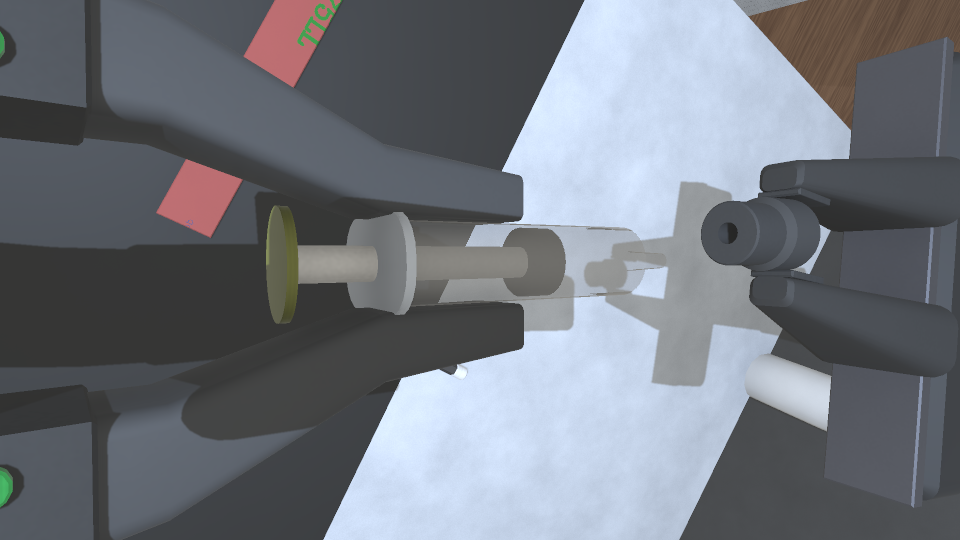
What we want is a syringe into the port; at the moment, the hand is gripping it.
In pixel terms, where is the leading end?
(660, 260)
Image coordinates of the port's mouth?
(727, 233)
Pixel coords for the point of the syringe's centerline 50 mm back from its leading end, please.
(471, 262)
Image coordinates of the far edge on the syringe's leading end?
(654, 260)
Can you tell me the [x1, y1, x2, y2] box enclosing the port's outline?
[718, 222, 737, 244]
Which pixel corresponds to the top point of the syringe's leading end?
(660, 253)
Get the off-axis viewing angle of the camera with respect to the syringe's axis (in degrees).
41 degrees
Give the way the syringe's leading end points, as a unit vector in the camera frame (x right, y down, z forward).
[0.86, -0.02, 0.51]
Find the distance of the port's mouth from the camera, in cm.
13.6 cm
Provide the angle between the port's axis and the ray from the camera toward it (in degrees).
35 degrees
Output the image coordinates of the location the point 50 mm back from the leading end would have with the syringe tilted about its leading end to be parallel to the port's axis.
(471, 262)
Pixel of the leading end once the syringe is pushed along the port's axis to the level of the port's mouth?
(700, 260)
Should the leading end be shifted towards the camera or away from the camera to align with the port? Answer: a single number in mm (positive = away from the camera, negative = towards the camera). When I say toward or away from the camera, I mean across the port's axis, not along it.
-7.1
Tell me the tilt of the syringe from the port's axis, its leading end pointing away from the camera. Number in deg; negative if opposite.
0
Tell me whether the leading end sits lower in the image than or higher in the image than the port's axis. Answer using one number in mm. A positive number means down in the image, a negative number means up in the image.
6.5
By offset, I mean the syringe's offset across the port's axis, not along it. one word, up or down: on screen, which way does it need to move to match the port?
up
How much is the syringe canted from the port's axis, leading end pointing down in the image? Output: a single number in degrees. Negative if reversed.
0
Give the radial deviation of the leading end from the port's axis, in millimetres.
9.6 mm
